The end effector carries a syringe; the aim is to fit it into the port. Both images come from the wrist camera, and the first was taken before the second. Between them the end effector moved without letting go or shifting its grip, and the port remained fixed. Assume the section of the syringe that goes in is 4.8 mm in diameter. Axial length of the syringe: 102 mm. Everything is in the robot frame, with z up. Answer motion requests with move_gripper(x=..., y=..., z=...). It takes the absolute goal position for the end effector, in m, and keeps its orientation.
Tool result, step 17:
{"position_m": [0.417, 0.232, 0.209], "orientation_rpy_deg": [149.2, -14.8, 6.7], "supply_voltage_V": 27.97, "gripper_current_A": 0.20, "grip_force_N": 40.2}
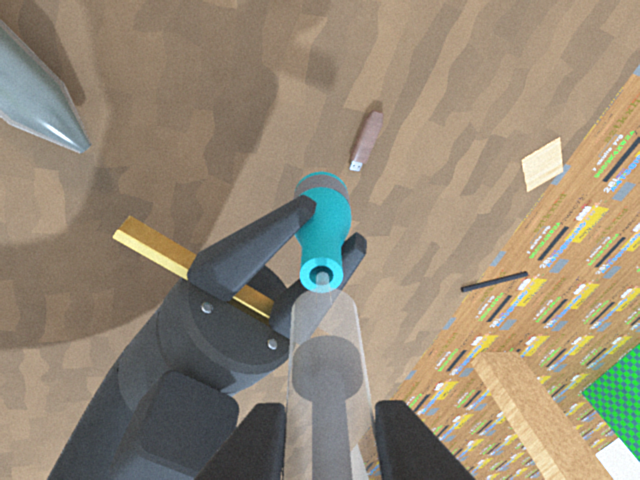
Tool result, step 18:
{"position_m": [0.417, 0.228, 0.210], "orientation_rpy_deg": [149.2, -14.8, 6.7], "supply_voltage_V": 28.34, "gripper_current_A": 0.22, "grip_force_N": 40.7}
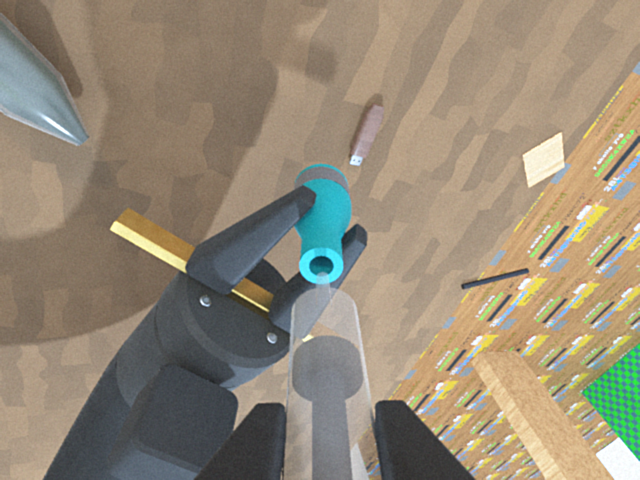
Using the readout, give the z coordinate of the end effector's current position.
0.210 m
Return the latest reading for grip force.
40.7 N
